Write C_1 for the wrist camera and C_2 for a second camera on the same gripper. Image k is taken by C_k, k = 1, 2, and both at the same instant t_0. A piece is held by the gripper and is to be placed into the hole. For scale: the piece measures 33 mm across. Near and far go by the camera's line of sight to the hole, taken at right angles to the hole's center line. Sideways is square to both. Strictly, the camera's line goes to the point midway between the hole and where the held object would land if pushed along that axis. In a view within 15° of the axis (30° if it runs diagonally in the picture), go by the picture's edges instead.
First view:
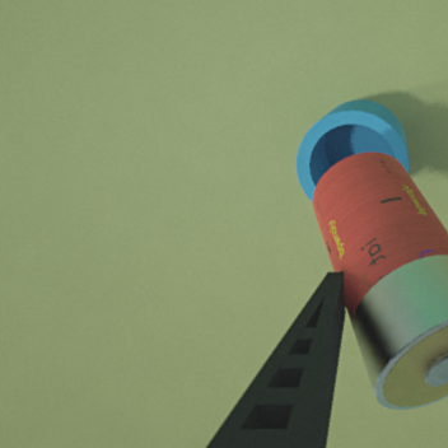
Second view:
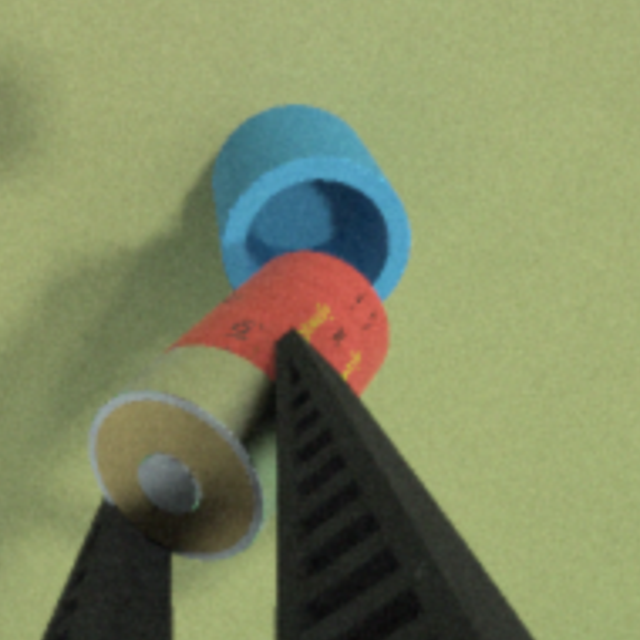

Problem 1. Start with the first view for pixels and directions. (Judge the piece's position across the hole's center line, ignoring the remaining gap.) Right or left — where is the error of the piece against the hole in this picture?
Right
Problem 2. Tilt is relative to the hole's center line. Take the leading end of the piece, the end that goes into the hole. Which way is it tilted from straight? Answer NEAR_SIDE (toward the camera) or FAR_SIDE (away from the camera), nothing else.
NEAR_SIDE
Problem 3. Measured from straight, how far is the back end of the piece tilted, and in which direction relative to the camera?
15°, away from the camera
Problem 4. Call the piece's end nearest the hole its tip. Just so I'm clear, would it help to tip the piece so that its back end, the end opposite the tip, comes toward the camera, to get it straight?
Yes
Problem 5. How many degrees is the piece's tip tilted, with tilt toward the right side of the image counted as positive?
-27°
